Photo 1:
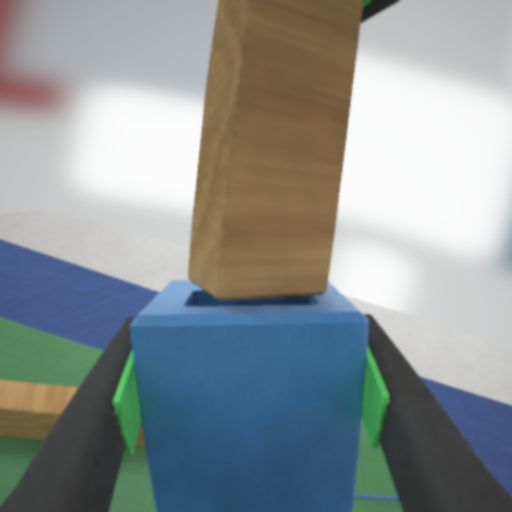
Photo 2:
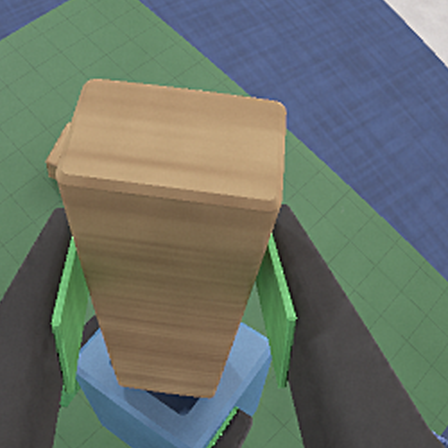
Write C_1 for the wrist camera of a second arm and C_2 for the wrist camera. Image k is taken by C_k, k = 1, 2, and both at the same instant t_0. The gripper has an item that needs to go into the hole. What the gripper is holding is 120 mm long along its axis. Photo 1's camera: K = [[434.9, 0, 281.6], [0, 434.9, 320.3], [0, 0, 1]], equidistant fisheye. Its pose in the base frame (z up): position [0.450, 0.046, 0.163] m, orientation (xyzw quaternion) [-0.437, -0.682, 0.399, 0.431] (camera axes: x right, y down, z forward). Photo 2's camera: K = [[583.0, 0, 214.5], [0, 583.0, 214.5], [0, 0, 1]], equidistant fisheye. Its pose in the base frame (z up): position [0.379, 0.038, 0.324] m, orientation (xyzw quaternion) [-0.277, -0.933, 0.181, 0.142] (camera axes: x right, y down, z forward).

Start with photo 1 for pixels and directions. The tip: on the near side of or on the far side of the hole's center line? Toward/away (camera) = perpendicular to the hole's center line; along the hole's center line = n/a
far side

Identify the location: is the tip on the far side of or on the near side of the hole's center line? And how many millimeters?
1 mm to the far side

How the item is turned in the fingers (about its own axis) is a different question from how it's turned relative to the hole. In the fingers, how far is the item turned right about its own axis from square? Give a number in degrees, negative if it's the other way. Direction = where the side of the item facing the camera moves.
-9

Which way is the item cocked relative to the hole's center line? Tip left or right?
left

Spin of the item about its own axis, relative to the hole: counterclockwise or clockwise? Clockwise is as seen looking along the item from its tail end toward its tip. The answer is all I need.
counterclockwise

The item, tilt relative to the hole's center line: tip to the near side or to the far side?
far side

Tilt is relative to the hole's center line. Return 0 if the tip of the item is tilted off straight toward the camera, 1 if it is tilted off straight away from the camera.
1

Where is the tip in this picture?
(257, 287)

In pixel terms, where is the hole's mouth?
(251, 296)

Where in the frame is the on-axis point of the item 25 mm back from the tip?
(267, 190)

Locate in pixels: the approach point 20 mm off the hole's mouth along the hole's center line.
(250, 217)

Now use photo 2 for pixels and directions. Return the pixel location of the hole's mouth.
(163, 366)

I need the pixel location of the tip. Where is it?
(169, 363)

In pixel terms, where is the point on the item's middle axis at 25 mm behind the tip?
(169, 340)

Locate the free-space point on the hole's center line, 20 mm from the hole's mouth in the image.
(159, 342)

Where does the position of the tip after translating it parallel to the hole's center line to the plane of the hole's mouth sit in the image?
(169, 366)

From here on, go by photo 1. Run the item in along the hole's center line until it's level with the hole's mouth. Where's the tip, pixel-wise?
(257, 295)

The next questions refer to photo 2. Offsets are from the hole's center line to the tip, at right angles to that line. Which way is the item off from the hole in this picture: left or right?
right

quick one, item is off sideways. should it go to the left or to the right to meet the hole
to the left
